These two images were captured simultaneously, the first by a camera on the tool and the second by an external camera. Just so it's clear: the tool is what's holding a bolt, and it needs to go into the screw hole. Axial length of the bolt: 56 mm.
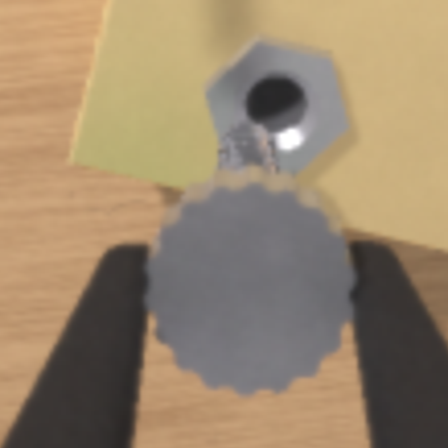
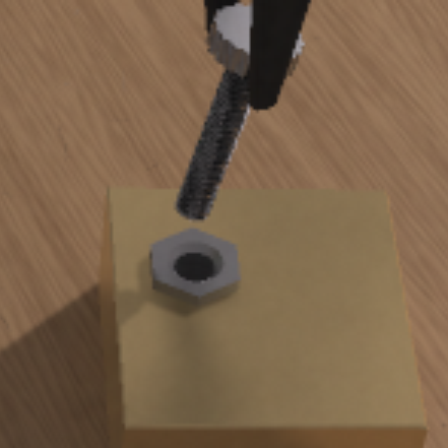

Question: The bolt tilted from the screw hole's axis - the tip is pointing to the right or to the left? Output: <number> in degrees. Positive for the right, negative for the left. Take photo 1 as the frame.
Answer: 0.7
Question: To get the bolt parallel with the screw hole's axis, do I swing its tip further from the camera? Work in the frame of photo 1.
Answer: No
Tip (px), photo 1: (247, 150)
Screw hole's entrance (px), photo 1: (277, 110)
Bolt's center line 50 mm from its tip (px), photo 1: (249, 267)
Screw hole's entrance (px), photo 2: (195, 261)
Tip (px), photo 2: (191, 210)
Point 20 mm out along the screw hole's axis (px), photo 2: (202, 205)
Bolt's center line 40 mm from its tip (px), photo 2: (238, 85)
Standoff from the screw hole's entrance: 13 mm
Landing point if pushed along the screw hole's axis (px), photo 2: (186, 247)
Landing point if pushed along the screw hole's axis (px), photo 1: (244, 112)
